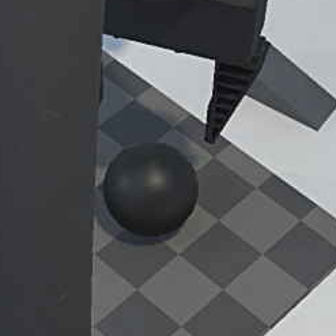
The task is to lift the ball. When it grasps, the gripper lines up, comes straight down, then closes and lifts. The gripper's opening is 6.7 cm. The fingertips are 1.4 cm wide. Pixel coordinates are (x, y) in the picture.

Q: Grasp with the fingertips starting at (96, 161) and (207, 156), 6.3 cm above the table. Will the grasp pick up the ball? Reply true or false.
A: false
